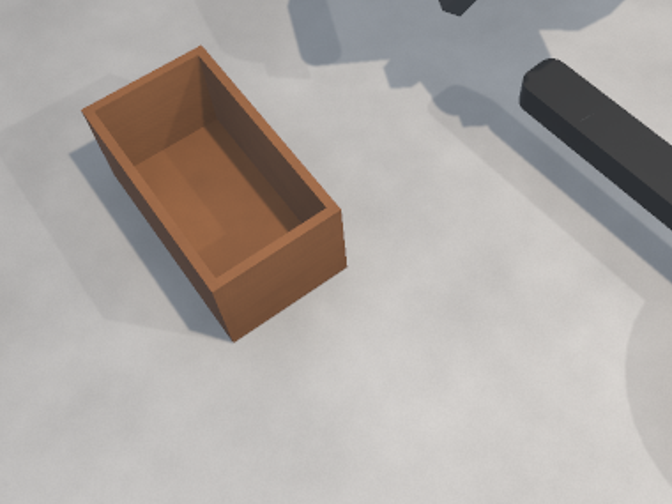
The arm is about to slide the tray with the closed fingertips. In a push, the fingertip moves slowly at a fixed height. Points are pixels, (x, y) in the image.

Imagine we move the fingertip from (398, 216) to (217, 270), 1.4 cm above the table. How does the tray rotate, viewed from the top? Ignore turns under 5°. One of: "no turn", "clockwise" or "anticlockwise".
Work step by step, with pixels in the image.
In the image, it goes mostly left.
The center of mass is at (218, 195). Projected to the push's height, it's at (221, 203).
The push's line passes below the center of mass.
Pushing left, below the center of mass, turns it clockwise.
Answer: clockwise
